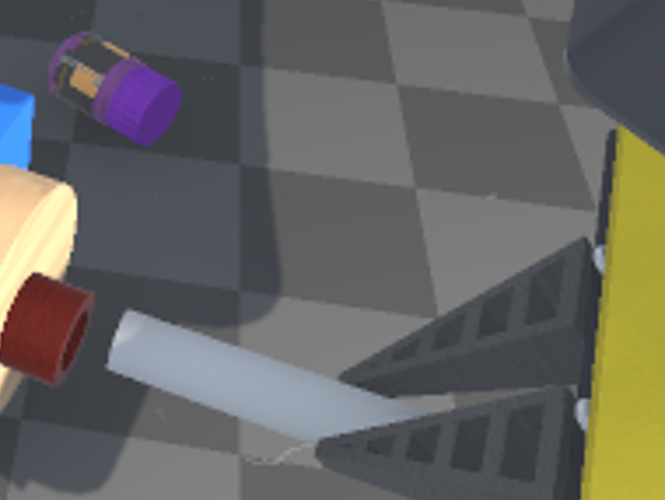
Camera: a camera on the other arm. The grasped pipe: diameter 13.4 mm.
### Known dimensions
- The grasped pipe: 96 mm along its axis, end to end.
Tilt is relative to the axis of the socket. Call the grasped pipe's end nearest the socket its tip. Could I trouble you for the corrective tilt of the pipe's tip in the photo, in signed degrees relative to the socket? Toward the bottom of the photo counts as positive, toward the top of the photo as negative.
-2°
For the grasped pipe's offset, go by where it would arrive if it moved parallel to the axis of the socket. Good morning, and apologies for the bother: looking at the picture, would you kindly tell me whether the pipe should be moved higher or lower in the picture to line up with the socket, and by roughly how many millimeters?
Lower, by 3.6 mm
